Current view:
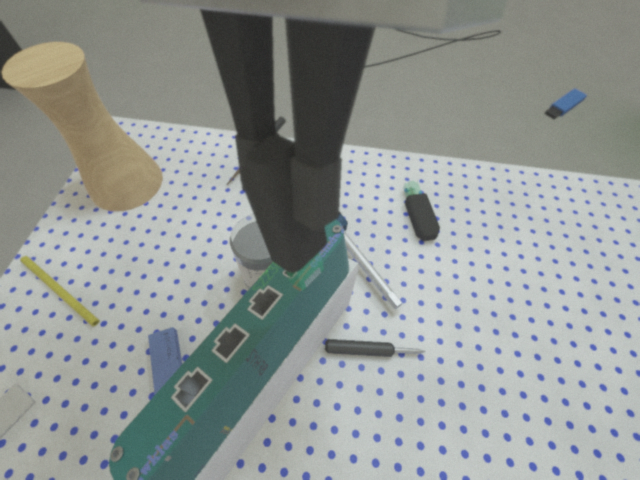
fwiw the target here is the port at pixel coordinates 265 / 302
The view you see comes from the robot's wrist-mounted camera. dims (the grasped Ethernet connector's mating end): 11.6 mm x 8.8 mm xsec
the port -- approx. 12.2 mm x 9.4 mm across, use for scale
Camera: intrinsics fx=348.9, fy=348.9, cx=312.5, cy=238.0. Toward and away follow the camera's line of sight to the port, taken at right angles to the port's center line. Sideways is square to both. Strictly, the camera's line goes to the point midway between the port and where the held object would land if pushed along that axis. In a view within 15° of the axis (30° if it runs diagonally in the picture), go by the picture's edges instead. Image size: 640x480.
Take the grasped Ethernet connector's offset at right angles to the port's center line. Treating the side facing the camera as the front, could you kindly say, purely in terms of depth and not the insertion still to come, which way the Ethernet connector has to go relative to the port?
Toward the back
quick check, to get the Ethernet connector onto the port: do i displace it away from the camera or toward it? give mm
away from the camera, 15.0 mm
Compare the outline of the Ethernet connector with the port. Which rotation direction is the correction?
Counterclockwise
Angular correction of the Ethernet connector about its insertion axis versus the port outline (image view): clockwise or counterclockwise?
counterclockwise
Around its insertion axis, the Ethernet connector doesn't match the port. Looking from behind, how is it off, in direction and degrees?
Clockwise by 5°
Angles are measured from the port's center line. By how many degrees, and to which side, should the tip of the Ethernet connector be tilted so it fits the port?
2° to the right
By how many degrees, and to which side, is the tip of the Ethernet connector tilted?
2° to the left
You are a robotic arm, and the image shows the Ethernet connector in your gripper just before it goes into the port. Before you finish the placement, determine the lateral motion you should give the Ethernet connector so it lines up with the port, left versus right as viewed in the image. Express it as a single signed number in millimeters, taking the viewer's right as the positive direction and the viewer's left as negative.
-19.5 mm
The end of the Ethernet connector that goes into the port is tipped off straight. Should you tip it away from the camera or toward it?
away
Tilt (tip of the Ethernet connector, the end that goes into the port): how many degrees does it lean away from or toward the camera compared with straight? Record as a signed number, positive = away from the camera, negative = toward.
-4°
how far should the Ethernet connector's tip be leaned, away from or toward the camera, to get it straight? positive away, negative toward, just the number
+4°
